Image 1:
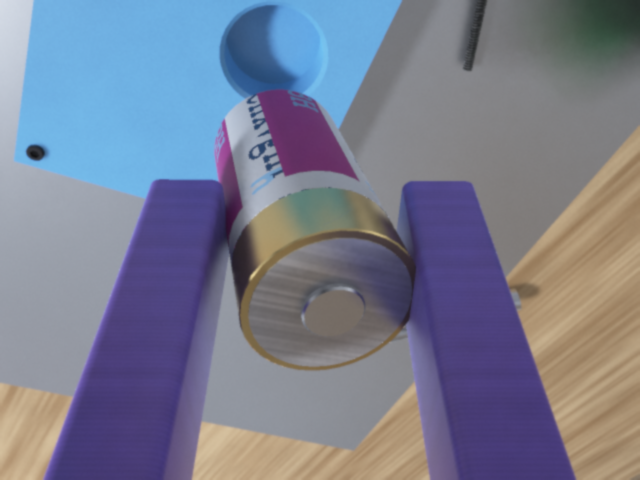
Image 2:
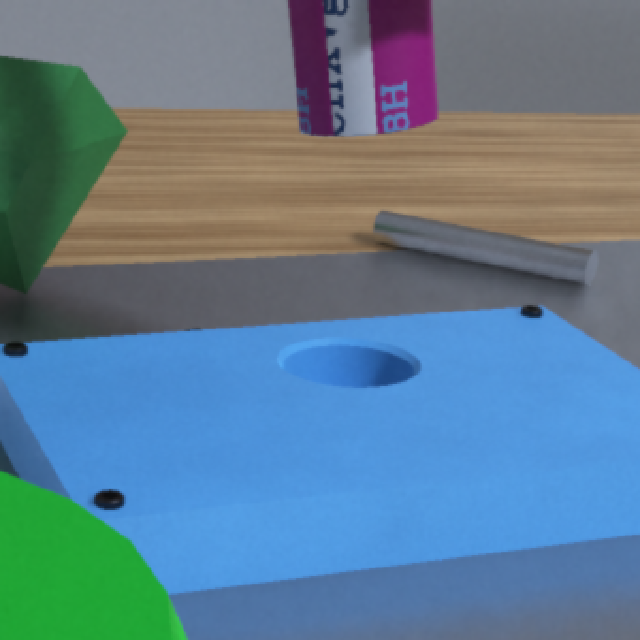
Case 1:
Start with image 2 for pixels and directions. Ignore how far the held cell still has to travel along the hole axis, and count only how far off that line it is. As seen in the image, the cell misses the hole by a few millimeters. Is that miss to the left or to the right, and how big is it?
To the right, 1 mm

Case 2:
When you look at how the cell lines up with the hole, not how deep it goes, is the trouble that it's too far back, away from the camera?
Yes

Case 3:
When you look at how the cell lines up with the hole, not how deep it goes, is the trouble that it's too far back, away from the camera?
Yes

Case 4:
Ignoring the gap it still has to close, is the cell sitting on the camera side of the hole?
No

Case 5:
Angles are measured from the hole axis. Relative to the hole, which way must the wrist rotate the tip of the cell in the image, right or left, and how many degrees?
Left, 8 degrees

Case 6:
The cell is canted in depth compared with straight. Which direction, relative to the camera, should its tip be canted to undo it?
Away from the camera
